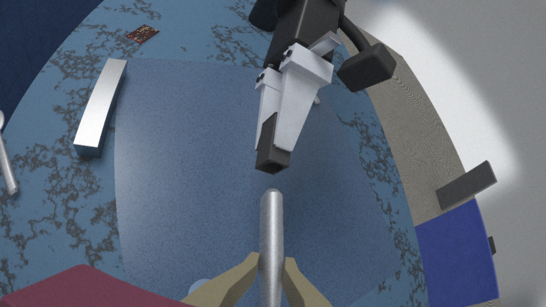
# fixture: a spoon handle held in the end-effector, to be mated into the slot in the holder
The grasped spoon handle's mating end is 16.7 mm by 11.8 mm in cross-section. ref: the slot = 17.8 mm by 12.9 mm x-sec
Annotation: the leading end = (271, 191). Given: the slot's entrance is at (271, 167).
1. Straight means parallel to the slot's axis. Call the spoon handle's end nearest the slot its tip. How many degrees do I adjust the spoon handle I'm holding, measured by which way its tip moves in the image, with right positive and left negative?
6°
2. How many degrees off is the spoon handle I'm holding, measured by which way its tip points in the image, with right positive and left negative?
-6°
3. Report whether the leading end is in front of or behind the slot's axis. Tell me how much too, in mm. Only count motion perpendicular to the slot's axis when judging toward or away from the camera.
in front, 4.0 mm
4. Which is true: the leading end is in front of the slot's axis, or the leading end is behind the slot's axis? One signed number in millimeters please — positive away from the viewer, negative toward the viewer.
-4.0
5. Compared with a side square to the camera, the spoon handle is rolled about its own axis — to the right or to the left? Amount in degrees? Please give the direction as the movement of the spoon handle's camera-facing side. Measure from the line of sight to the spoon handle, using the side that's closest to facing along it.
right, 25 deg
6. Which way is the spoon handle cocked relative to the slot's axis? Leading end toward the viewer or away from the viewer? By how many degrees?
away, 10 deg
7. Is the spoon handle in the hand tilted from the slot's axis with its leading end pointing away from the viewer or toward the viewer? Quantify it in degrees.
away, 10 deg
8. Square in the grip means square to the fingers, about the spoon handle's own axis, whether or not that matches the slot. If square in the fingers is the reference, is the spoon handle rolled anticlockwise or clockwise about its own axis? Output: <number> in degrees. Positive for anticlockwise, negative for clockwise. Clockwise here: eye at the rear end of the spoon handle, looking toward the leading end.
-24
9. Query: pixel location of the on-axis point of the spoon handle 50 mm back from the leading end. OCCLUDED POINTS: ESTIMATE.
(271, 271)
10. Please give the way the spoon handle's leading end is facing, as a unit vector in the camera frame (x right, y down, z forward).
[0.01, -0.80, 0.60]
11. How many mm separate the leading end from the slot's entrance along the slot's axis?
18.1 mm
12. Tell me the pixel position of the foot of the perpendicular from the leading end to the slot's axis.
(268, 193)
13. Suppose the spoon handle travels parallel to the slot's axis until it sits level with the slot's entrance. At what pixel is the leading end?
(274, 166)
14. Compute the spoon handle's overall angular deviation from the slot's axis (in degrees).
11 deg
